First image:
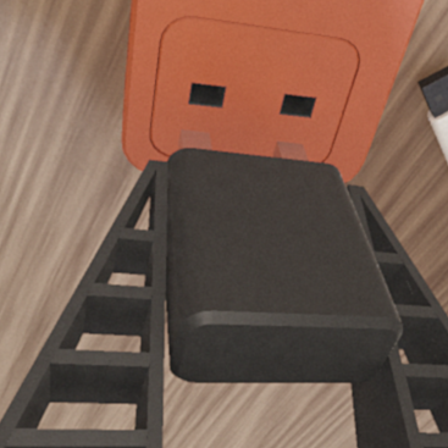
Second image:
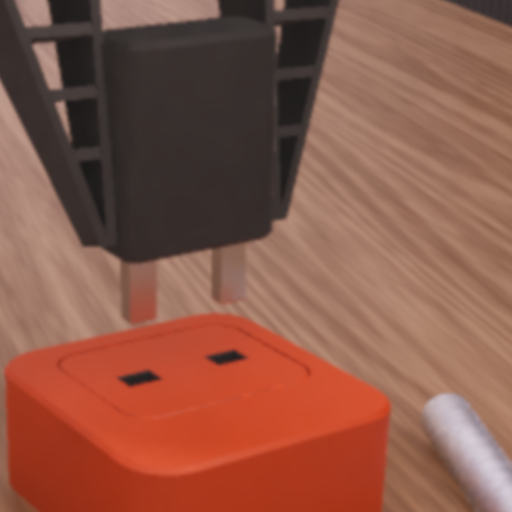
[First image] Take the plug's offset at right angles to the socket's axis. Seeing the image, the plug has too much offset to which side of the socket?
The left
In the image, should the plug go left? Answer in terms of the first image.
No
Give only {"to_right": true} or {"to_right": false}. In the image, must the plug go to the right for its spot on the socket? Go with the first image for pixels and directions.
{"to_right": true}
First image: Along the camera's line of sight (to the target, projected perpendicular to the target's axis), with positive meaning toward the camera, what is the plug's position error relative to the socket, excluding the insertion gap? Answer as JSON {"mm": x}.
{"mm": -3.5}
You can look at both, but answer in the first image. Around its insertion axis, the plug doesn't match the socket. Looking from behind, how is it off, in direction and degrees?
Clockwise by 2°
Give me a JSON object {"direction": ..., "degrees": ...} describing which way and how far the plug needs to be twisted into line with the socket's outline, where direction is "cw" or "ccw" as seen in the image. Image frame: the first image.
{"direction": "ccw", "degrees": 2}
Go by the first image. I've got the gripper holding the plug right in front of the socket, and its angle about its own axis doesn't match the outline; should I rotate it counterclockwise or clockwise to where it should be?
Rotate it 2° counterclockwise.
